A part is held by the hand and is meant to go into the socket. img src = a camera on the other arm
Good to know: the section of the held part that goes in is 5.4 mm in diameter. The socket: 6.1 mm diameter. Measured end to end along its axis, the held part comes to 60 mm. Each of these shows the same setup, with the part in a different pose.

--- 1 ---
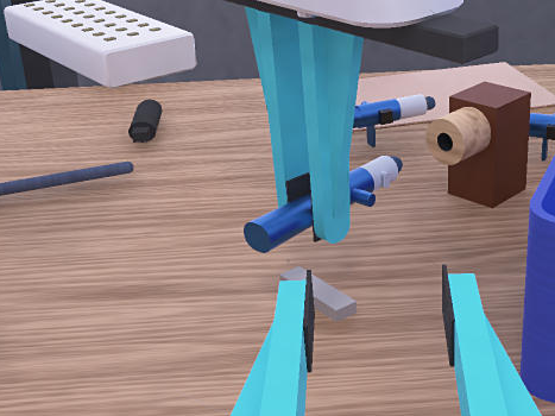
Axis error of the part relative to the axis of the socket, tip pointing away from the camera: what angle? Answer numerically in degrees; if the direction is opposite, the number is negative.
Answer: 2
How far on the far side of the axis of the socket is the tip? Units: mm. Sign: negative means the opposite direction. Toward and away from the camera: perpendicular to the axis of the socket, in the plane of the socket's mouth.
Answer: 1.2
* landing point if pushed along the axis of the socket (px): [441, 142]
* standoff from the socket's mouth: 21.8 mm

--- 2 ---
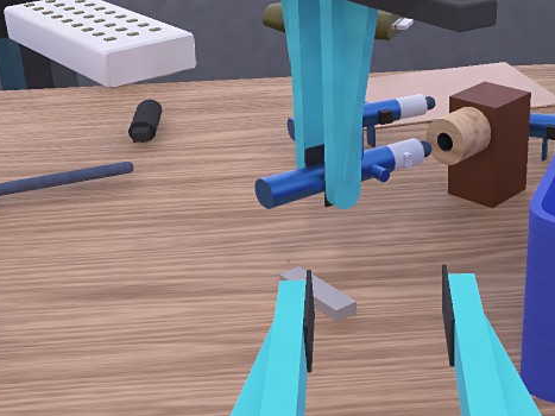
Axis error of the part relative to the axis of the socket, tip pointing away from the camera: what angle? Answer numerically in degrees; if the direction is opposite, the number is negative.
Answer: -8
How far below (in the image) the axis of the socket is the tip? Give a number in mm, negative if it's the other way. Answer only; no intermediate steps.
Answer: -0.7
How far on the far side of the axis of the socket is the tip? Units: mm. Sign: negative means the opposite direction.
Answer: 1.2
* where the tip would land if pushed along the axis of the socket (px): [441, 141]
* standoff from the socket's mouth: 7.0 mm

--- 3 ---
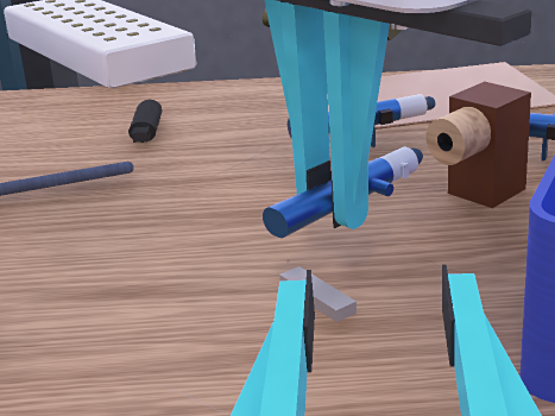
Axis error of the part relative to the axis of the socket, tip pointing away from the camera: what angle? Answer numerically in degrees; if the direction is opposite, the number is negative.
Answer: 0
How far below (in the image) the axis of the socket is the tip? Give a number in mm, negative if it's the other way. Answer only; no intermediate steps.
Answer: 0.0
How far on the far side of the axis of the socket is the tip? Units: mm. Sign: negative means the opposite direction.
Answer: 0.0
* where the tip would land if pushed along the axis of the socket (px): [444, 142]
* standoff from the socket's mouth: 13.6 mm

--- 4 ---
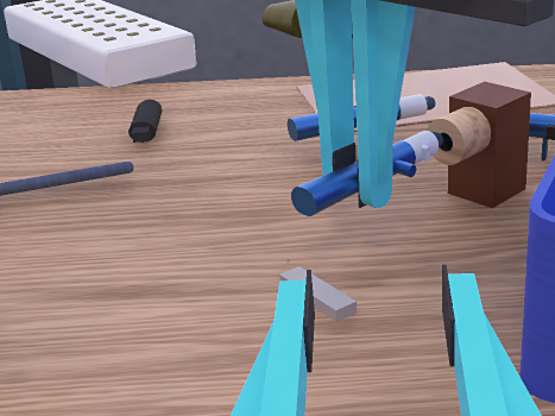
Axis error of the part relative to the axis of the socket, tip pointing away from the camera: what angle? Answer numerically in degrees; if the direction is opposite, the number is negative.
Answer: 0
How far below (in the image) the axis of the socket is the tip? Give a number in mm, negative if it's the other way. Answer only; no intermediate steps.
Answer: -1.9
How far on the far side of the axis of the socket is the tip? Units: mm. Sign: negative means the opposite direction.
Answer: 1.1
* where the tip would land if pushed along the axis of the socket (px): [440, 137]
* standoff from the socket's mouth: 1.0 mm

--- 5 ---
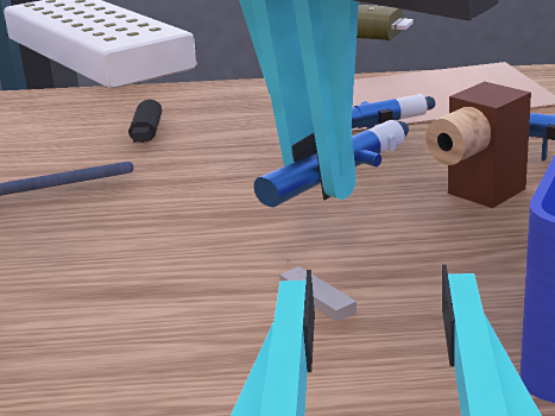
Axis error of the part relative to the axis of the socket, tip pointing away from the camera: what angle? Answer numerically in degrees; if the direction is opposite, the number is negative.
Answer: 2
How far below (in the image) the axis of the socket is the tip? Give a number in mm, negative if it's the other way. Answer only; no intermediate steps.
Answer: -9.4
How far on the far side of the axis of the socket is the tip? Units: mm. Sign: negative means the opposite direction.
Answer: 3.8
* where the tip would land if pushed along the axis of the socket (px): [424, 118]
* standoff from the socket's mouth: 10.5 mm

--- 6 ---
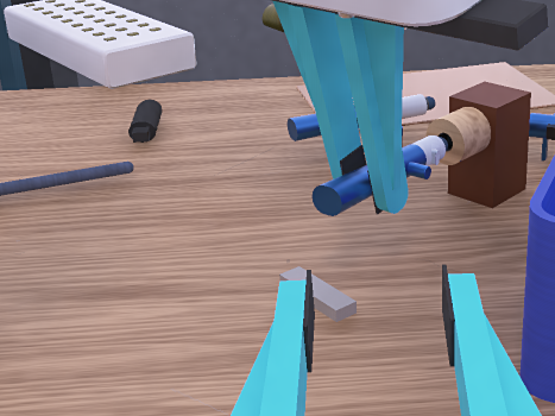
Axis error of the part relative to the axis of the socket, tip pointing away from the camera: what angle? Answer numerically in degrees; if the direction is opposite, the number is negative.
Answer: 8
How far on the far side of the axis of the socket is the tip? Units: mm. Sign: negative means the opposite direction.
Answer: -1.5
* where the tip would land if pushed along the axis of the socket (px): [448, 141]
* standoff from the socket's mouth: 3.2 mm

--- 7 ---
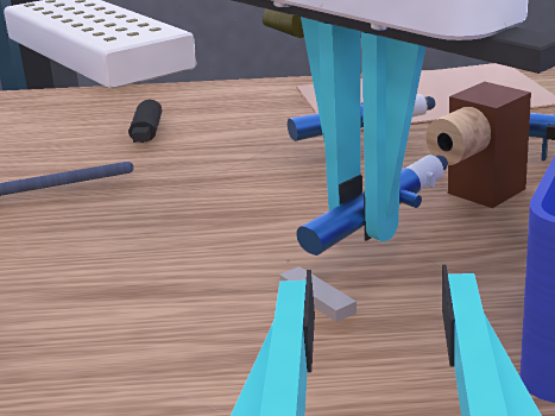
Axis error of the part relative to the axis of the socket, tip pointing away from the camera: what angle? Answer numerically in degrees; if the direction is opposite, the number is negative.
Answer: -2
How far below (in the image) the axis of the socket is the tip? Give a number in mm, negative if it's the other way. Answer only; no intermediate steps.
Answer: 5.2
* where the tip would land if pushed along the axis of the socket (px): [451, 157]
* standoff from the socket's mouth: 4.7 mm

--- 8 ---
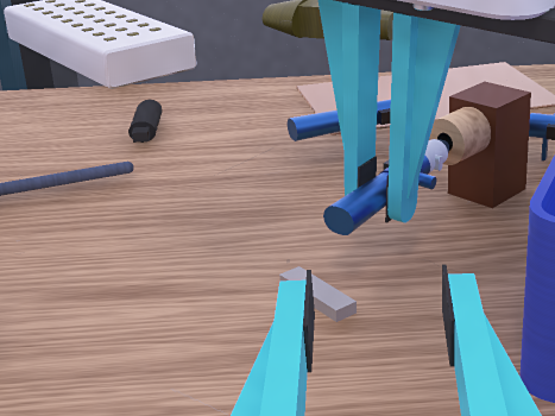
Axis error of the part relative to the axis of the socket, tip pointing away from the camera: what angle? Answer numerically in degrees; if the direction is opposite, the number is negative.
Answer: 8
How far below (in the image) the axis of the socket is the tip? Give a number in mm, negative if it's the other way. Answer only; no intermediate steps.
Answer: 1.1
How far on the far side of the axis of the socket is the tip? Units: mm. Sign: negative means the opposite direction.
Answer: 0.8
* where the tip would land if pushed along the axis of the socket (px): [444, 145]
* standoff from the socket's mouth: 0.5 mm
